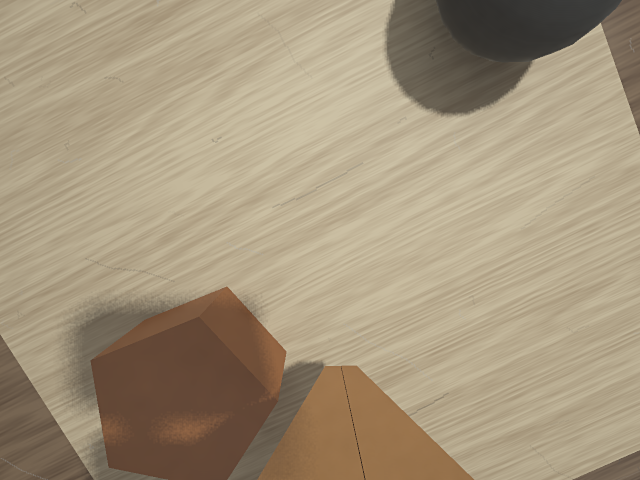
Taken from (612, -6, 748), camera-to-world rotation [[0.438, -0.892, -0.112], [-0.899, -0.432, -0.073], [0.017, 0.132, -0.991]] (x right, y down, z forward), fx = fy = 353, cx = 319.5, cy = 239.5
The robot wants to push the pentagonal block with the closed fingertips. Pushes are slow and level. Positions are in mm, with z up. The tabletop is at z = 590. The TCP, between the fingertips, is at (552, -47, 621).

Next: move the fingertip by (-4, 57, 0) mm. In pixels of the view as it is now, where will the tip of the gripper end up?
(198, 329)

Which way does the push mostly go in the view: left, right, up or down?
left

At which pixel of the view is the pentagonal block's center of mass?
(197, 379)

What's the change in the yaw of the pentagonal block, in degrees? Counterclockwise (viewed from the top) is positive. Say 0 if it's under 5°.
19

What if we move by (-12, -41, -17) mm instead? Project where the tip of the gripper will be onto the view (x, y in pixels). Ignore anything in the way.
(408, 420)

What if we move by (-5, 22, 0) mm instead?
(283, 370)

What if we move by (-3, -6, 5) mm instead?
(352, 403)

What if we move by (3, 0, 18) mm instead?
(349, 401)

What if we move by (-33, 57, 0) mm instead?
(166, 395)
